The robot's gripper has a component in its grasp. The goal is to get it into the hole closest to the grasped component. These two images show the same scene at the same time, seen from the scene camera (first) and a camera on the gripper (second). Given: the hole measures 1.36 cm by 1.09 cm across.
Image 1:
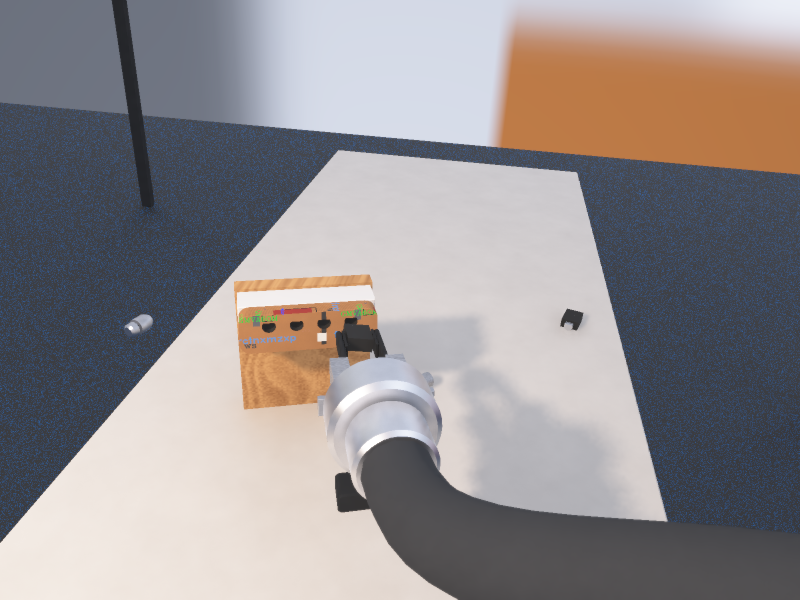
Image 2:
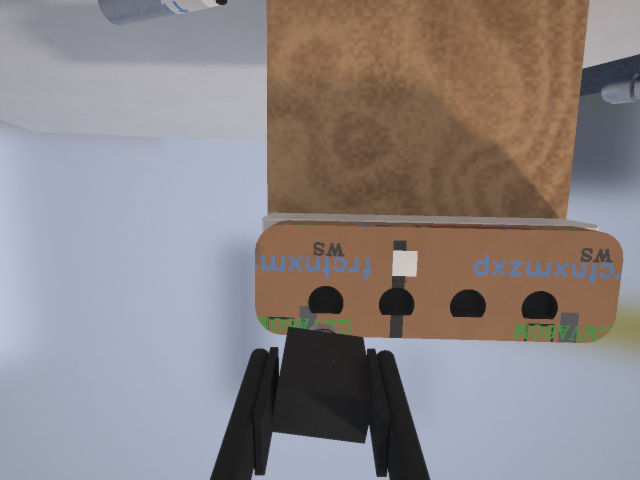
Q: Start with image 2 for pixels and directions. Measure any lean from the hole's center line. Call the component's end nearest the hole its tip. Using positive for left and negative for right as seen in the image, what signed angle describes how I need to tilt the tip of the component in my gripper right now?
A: -2°

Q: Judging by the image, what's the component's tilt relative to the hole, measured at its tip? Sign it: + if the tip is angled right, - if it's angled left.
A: -2°

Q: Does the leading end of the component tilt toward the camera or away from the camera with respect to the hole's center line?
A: Toward

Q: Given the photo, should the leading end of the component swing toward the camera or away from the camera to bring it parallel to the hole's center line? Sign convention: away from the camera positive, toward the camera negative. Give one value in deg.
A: 7

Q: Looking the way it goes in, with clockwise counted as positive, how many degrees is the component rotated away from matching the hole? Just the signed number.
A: +8

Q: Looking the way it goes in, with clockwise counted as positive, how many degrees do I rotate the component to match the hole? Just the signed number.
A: -8

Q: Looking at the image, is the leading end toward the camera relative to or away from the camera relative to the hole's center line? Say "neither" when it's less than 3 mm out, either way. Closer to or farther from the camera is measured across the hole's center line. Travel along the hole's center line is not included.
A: Away
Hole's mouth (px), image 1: (351, 321)
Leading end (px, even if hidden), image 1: (354, 327)
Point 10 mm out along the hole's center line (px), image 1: (352, 326)
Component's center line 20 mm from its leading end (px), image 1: (357, 335)
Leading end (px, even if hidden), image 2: (322, 339)
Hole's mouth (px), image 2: (325, 303)
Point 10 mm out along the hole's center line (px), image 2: (325, 310)
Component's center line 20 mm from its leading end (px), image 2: (322, 371)
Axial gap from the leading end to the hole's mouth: 22.2 mm
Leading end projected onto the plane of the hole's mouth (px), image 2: (324, 318)
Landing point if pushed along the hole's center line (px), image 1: (351, 316)
